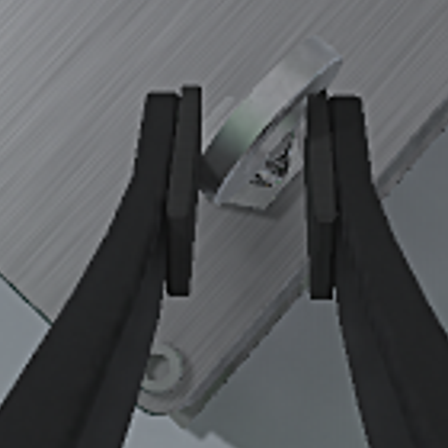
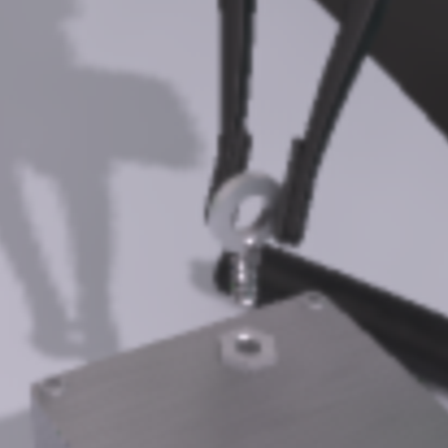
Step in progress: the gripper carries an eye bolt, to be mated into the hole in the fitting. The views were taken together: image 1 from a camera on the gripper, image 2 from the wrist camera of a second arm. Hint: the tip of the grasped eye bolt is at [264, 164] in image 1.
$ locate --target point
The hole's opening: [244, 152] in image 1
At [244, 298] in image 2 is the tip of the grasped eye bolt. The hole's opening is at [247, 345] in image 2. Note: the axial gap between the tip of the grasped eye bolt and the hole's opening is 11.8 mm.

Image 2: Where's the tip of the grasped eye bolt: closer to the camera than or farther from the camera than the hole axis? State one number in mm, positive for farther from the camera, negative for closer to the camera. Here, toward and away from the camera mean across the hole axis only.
4

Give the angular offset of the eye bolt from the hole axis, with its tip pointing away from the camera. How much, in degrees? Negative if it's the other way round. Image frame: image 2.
1

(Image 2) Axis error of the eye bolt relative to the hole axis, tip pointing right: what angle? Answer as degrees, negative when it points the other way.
2

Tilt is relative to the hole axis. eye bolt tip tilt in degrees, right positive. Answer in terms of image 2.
2
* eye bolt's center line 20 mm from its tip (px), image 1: [267, 131]
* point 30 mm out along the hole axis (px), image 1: [238, 109]
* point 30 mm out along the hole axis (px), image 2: [256, 245]
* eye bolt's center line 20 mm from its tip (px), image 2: [246, 231]
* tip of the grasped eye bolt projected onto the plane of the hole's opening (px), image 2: [241, 335]
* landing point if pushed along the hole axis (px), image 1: [265, 177]
